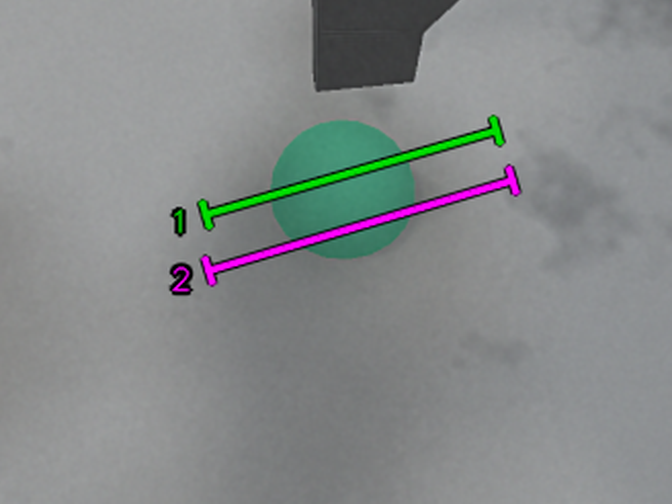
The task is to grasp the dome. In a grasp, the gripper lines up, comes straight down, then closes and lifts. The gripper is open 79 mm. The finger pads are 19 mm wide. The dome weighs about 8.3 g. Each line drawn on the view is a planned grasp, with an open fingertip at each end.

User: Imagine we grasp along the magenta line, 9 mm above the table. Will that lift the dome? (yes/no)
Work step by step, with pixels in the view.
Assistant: Open fingertips: (208, 270) and (512, 180)
Way in: clear.
The fingers overlap it by 9 mm from their tips.
They meet a corner or a slope.
That's too steep for friction to hold.
Answer: no
